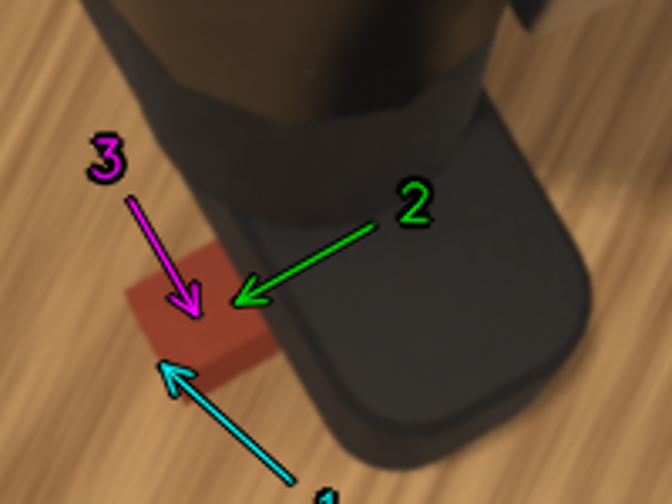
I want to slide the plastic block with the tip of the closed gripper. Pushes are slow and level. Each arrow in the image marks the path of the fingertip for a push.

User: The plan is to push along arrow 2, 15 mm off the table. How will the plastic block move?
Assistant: It slides along with almost no turn.
